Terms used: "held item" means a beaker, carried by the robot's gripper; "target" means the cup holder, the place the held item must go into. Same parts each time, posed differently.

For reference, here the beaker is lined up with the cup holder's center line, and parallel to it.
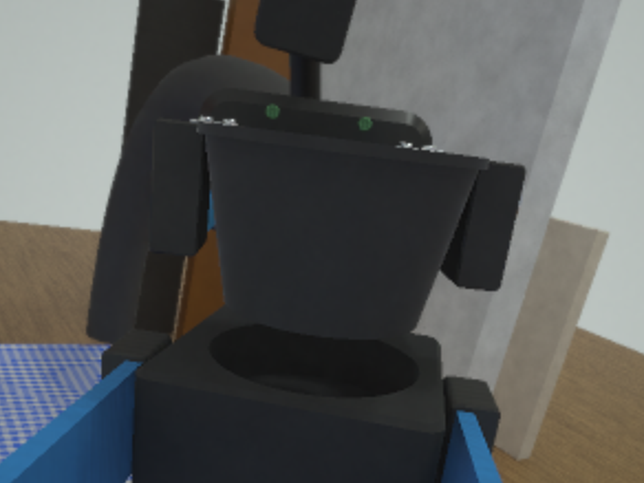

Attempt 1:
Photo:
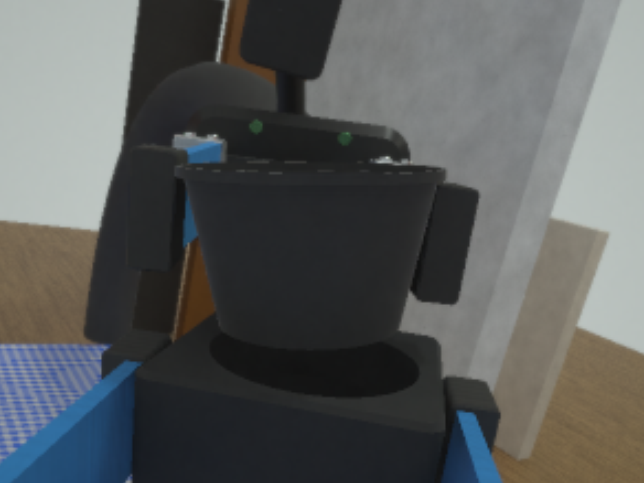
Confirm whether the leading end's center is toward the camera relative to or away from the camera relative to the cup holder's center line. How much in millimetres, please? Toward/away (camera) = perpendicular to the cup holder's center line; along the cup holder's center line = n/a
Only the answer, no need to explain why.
8.9 mm away
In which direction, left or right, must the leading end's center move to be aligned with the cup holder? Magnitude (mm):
2.2 mm right
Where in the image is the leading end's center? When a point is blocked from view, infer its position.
[309, 321]

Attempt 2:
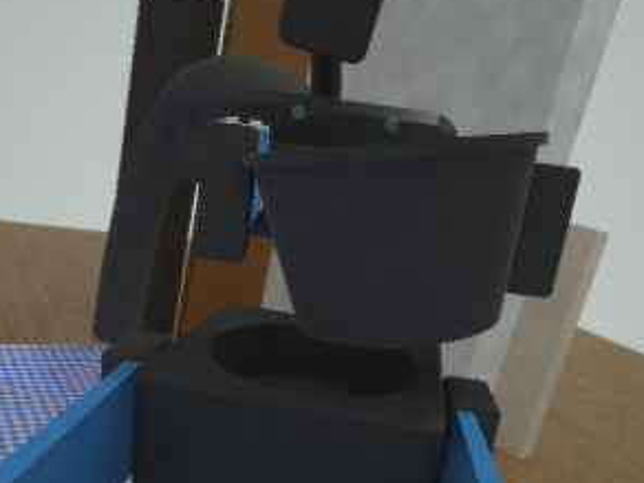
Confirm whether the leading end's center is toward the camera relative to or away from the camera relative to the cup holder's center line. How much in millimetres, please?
2.1 mm toward
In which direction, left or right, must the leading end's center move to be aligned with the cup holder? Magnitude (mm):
15.6 mm left
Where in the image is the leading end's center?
[396, 316]

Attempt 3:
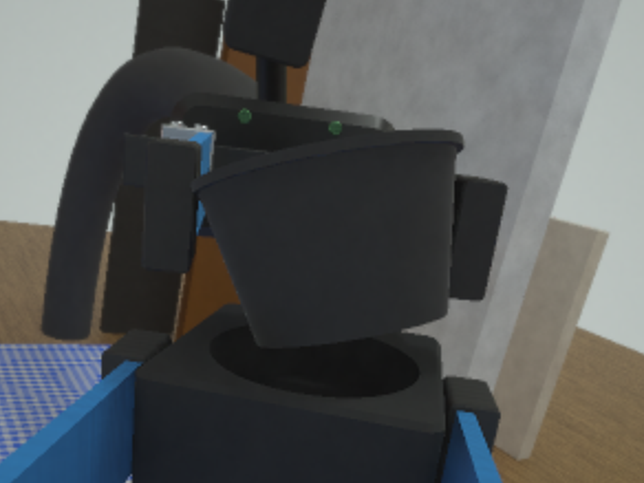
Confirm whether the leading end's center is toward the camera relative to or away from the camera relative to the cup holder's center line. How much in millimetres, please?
0.7 mm away
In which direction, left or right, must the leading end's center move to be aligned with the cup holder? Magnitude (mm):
6.8 mm left
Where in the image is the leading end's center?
[351, 327]

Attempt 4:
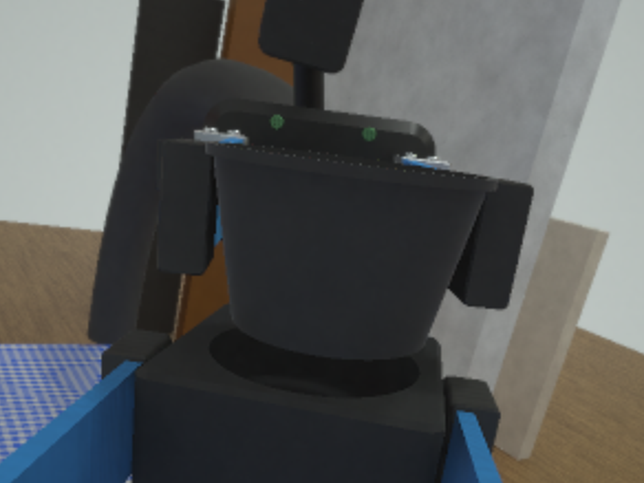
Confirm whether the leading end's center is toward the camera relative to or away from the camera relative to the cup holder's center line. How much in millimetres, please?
1.0 mm toward
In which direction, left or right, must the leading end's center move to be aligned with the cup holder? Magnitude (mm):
2.0 mm left
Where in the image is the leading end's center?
[328, 325]

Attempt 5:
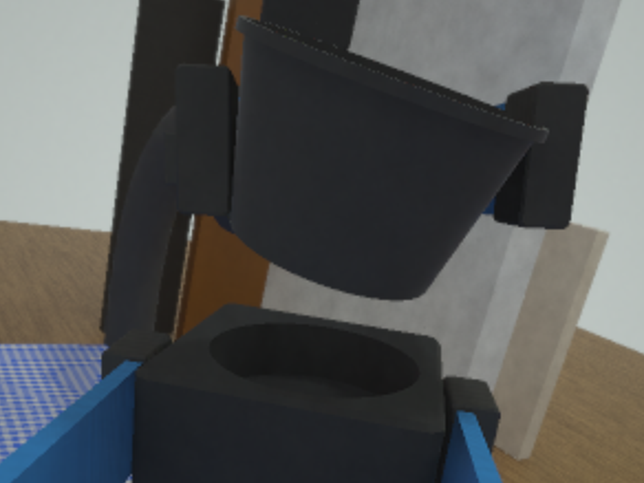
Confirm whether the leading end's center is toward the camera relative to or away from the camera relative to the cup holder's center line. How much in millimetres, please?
4.9 mm toward
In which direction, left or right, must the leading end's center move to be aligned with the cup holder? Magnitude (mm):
0.3 mm left
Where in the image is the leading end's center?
[330, 249]

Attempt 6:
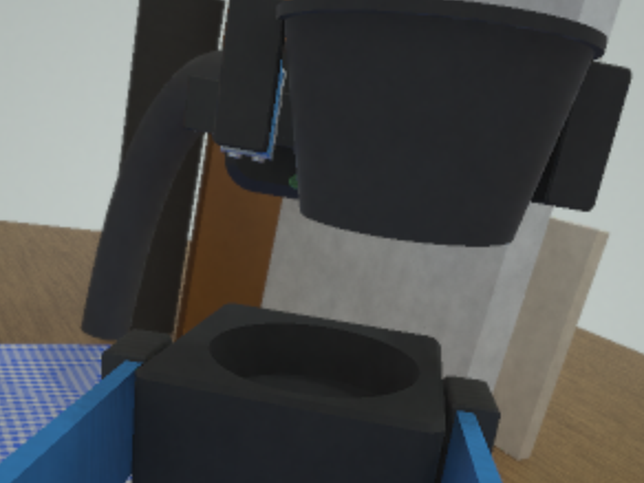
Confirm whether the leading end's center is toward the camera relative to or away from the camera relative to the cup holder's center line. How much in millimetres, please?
4.3 mm toward
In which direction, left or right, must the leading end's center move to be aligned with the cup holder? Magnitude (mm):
14.0 mm left
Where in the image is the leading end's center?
[404, 222]

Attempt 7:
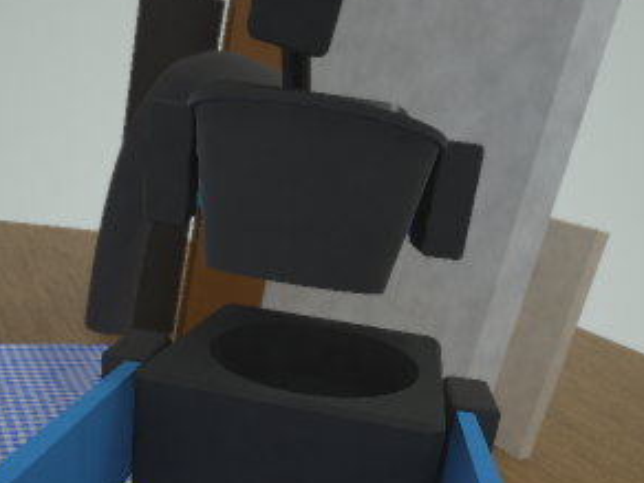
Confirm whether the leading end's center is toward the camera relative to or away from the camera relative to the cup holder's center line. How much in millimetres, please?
11.6 mm away
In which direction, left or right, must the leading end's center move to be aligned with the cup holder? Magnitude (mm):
6.5 mm right
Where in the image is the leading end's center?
[294, 278]
